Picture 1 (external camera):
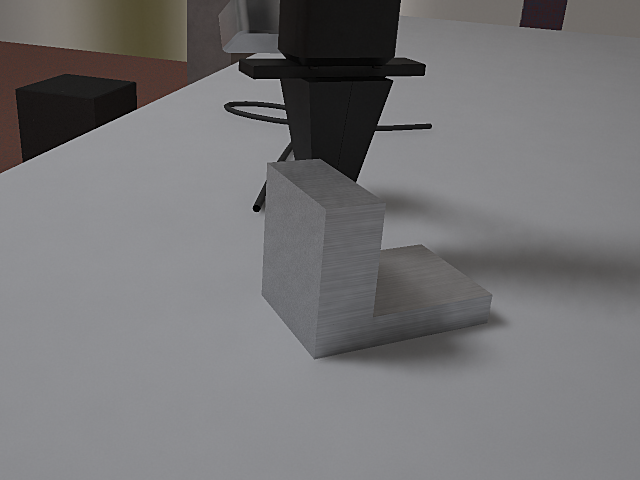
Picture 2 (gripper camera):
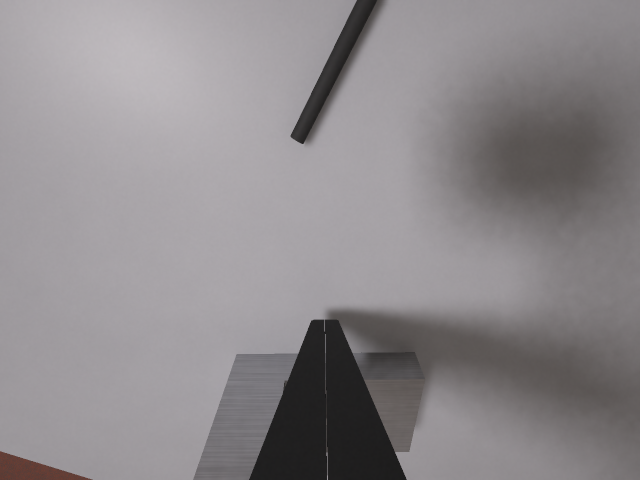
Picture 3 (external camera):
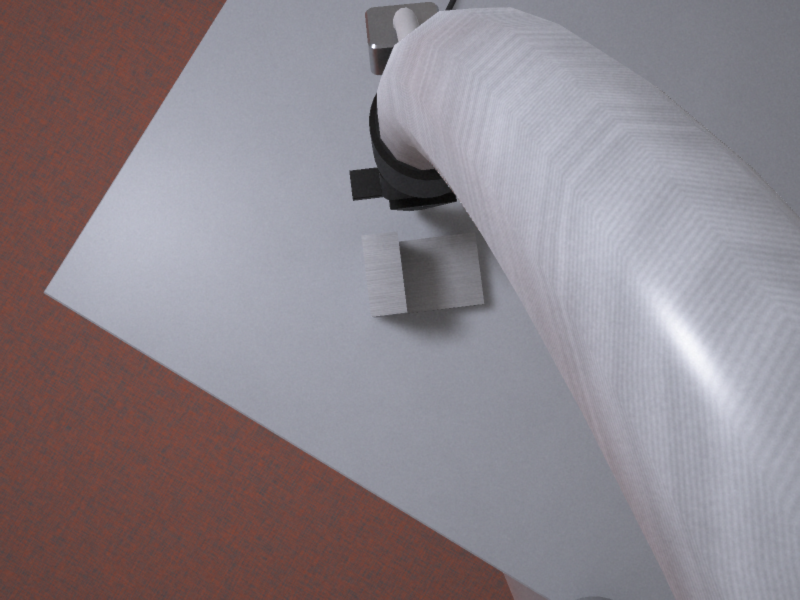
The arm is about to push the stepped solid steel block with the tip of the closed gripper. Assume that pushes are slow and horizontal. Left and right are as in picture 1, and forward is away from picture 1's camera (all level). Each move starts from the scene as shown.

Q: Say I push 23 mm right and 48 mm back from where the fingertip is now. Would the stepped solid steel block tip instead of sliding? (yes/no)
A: no

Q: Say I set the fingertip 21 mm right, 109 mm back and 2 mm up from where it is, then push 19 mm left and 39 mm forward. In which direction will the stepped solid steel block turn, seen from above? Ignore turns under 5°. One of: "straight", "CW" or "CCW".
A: CW

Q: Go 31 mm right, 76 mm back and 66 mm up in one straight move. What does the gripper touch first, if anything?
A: Nothing

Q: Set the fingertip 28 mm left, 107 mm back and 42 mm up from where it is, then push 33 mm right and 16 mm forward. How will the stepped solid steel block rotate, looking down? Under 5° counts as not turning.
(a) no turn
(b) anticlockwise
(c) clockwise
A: b

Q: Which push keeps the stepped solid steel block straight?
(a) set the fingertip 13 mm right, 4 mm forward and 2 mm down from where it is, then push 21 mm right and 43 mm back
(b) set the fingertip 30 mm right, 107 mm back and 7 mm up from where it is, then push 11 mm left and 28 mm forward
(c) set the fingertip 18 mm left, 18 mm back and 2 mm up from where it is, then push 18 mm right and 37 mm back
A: (b)

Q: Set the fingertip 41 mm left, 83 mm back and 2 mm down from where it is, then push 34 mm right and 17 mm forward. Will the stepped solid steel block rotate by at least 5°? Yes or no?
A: No

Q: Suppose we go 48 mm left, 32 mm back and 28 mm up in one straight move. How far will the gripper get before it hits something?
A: All the way

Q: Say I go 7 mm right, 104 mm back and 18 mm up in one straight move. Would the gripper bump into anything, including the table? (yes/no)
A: yes
